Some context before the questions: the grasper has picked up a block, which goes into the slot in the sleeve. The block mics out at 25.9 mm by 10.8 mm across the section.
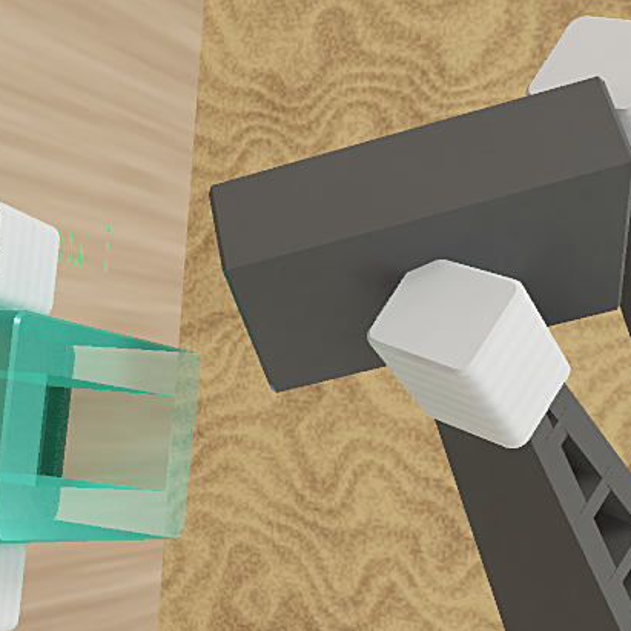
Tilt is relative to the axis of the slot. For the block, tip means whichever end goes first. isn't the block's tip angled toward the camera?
yes
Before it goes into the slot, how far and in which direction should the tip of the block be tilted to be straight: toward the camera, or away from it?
20° away from the camera
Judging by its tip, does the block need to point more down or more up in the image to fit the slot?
up
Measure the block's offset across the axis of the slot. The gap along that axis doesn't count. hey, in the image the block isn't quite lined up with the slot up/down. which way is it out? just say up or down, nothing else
up
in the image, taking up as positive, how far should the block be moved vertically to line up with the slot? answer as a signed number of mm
-16.5 mm
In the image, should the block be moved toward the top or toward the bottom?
Bottom
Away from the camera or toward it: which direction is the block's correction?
Toward the camera.
